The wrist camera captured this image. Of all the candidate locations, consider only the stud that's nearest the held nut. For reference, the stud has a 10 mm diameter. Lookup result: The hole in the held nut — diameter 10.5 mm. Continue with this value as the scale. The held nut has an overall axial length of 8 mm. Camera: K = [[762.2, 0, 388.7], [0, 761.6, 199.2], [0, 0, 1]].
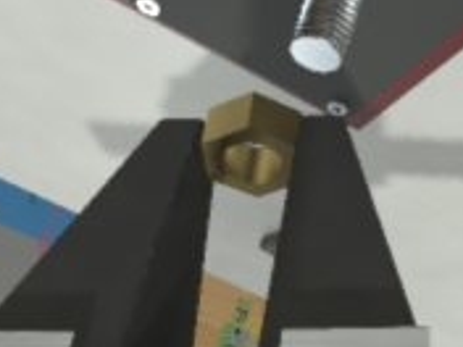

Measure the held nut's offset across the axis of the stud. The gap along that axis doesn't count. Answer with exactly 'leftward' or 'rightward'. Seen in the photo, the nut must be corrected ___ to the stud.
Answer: rightward

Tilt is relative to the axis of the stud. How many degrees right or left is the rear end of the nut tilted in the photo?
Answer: 9° right.

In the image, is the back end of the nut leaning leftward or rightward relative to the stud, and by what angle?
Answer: Rightward, 9°

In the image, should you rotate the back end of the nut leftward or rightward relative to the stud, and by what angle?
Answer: Leftward, 9°

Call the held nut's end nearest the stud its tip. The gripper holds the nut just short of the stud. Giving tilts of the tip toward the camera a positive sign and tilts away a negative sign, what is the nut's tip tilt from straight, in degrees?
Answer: -13°

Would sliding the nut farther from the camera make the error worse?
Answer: Yes
